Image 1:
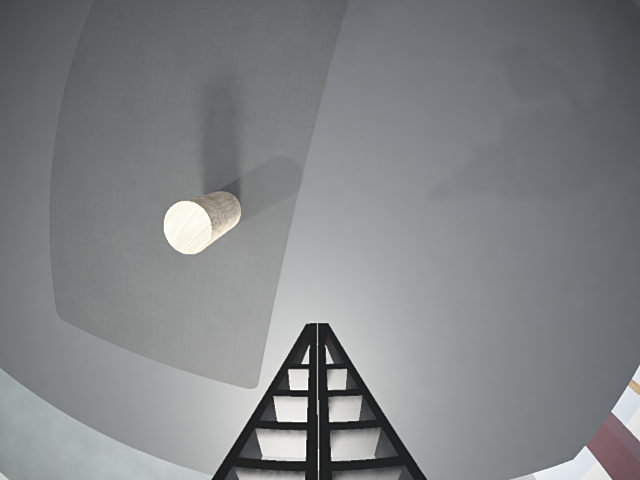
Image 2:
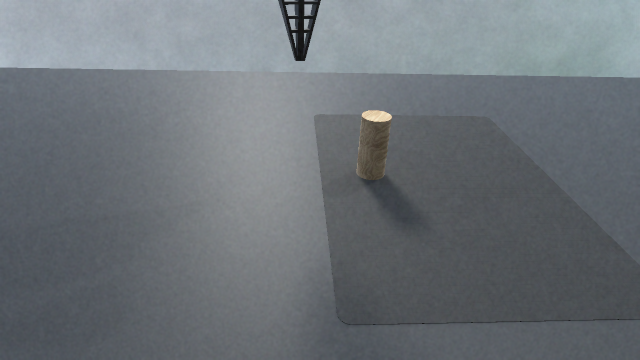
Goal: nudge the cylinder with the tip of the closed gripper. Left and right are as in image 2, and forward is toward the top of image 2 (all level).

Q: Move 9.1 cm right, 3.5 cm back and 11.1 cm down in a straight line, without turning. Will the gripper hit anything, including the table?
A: Yes
